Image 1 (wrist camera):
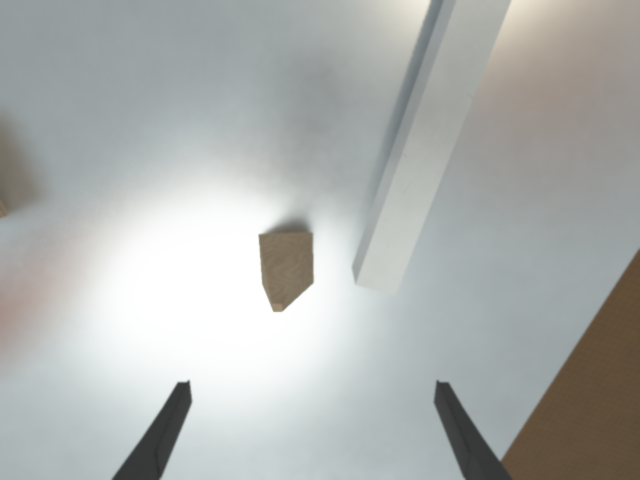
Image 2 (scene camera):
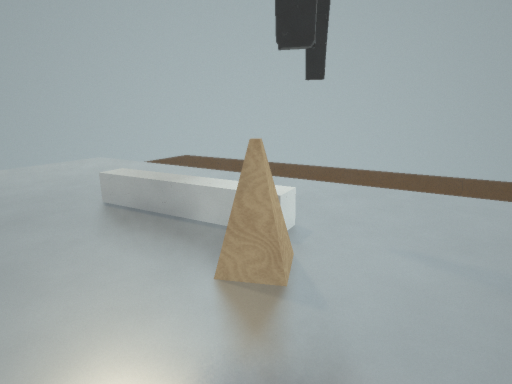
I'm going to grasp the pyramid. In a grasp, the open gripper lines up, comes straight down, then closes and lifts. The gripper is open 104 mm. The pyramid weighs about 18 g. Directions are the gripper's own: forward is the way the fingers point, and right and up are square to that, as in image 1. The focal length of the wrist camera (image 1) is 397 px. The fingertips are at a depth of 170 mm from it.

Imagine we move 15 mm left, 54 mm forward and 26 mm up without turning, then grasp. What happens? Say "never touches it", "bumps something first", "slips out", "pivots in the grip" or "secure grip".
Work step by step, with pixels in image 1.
Open fingertips: (188, 281) and (383, 282)
Their height above the table: 42 mm
Way in: clear.
The fingers overlap it by 23 mm from their tips.
Width at the pads: 14 mm
Once gripped, the pads press on it about 15° from head-on.
Weight: about 18 g
Center of mass: (284, 270), 3 mm horizontally from the middle of where it's gripped
The pads can hold that.
Answer: secure grip
